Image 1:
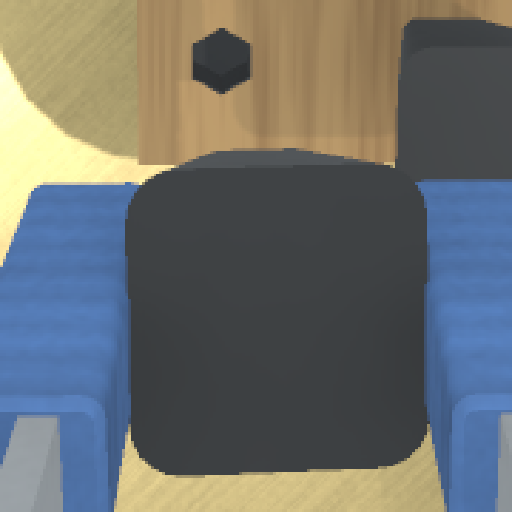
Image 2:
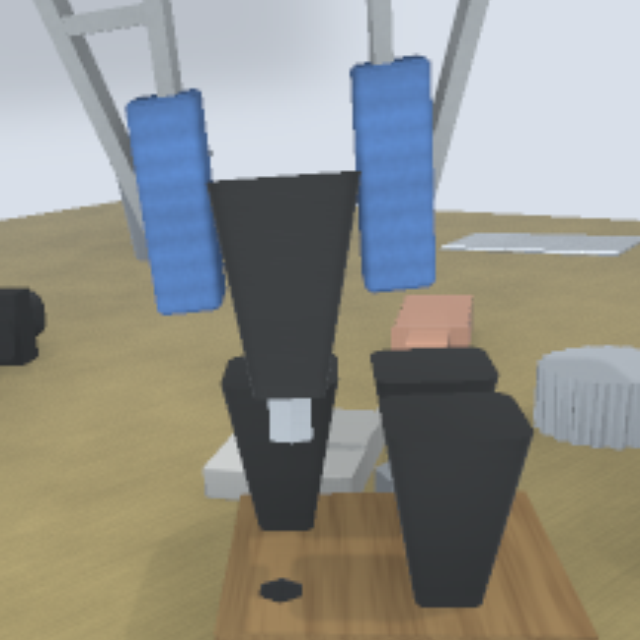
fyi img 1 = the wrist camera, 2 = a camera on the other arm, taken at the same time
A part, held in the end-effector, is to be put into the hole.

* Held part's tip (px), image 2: [291, 438]
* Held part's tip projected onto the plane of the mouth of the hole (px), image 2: [297, 603]
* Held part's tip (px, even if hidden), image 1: [254, 188]
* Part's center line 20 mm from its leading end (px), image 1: [268, 263]

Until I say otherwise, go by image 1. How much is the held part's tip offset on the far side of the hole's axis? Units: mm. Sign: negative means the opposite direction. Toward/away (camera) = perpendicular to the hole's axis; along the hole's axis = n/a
+4

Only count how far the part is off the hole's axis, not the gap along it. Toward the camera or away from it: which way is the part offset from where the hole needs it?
Away
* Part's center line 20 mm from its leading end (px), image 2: [286, 273]

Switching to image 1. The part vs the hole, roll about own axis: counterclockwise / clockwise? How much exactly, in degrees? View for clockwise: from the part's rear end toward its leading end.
Counterclockwise, 1.2 deg
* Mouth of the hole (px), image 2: [281, 590]
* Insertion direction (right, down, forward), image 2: [0.08, 0.92, 0.38]

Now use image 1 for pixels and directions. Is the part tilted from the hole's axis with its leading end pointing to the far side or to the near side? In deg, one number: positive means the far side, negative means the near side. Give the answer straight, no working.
+8.5

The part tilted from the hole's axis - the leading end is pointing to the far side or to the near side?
Far side

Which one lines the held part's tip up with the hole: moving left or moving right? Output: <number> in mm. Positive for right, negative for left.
-2
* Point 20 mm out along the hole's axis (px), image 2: [274, 456]
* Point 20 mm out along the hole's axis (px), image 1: [225, 132]
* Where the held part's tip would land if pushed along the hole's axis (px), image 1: [245, 94]
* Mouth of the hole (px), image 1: [221, 61]

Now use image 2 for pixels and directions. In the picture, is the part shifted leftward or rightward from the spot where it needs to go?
It's shifted rightward.

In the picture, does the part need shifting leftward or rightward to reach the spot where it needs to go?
It needs shifting leftward.
